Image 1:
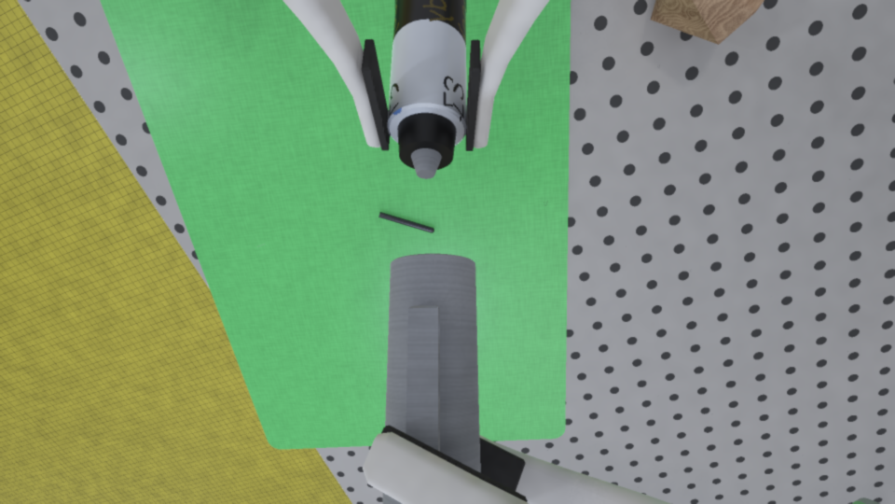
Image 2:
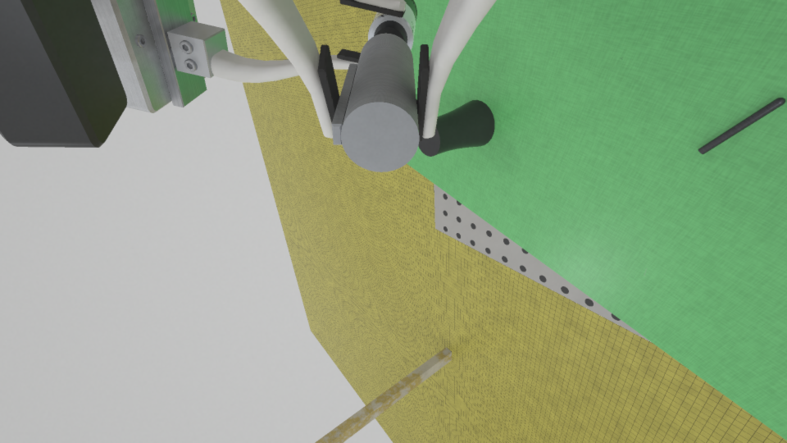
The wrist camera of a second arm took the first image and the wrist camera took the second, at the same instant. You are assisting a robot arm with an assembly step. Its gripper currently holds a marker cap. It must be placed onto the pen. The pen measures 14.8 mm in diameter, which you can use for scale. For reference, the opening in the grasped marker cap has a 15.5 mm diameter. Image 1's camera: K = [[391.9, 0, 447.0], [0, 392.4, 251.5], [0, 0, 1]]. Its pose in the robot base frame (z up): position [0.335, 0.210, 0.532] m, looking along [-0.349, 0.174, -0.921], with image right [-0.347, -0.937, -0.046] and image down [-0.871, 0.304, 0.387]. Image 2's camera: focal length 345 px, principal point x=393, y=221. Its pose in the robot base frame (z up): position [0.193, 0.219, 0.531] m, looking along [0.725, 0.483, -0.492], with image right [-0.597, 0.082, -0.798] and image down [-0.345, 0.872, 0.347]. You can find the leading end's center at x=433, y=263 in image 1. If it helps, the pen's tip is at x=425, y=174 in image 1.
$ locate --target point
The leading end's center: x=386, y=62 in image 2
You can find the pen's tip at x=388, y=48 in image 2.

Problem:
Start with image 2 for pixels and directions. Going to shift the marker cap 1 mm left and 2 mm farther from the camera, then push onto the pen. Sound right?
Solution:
Not yet. Tilt the marker cap's rear end 4 degrees left, pivoting on its leading end. Then make that move, and guide it straight on.
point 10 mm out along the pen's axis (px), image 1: x=424, y=212
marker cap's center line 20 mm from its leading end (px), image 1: x=432, y=355
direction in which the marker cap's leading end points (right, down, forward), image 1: [0.00, -0.97, 0.25]
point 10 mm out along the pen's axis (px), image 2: x=385, y=56
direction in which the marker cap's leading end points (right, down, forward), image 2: [0.01, -0.69, 0.73]
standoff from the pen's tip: 22 mm
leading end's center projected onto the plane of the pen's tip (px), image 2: x=391, y=43
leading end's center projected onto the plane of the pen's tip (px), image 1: x=435, y=176

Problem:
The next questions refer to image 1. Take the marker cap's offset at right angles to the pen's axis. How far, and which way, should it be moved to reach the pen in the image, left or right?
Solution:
2 mm left

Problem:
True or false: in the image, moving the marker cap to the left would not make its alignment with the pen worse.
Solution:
True
